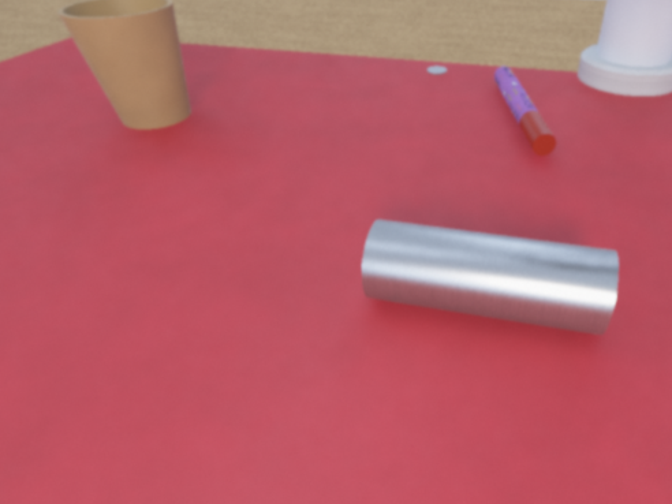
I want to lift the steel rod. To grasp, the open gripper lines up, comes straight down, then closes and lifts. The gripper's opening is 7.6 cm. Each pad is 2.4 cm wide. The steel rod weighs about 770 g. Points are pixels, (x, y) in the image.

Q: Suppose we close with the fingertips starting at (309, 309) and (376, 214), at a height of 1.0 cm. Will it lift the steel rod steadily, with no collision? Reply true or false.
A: false
